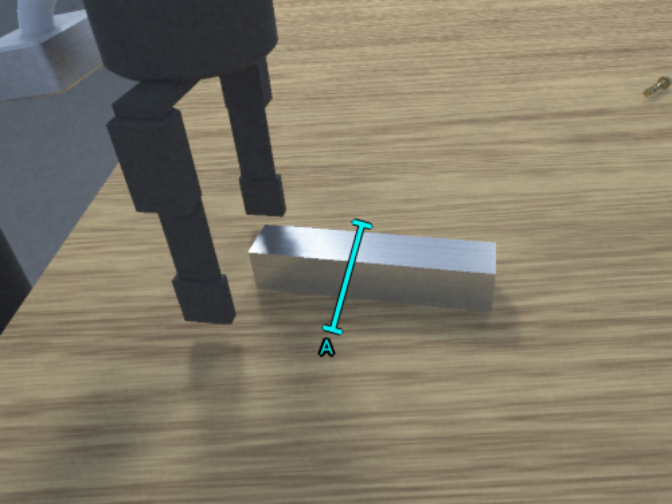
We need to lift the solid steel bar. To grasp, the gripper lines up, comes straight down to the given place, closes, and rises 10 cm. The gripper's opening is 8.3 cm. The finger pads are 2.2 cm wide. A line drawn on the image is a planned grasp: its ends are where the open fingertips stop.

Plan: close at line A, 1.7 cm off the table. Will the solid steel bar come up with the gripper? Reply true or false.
true
